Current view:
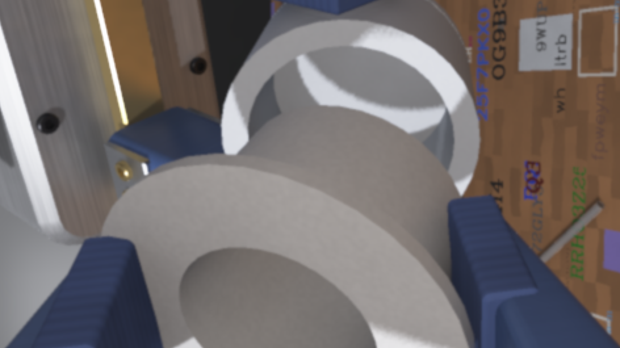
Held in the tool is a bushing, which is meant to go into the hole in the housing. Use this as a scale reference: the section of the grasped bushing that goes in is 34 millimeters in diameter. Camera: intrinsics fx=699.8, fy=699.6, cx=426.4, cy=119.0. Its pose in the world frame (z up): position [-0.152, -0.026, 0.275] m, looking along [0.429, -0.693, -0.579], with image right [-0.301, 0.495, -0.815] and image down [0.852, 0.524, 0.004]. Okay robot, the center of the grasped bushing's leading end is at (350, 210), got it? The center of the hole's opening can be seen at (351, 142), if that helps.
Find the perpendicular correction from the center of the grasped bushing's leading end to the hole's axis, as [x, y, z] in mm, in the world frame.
[1.3, -0.8, 1.3]
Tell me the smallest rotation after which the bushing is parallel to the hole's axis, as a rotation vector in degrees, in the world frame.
[-15, -5, 8]
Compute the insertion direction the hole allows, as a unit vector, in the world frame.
[0.00, -0.86, -0.51]
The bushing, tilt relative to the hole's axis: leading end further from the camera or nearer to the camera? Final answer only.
nearer
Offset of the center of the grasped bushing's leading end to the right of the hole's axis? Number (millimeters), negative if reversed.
1.6
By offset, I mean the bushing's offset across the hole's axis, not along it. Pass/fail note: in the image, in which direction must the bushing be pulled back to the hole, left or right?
Left
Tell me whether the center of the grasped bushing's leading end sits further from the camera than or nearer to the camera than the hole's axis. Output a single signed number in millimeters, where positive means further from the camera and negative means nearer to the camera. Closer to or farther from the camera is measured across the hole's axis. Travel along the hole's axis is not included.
-1.1
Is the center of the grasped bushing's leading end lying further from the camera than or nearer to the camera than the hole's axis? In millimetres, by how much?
nearer, 1.1 mm
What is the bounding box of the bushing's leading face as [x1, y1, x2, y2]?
[241, 105, 466, 299]
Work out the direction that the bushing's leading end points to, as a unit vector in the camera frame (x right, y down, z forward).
[0.28, -0.50, 0.82]
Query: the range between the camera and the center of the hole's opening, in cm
11.9 cm
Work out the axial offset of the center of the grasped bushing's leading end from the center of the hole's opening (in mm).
21.3 mm
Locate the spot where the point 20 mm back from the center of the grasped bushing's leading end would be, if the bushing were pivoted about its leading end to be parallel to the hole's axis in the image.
(334, 308)
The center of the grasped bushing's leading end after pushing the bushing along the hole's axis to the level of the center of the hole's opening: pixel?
(361, 138)
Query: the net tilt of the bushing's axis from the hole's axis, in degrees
17°
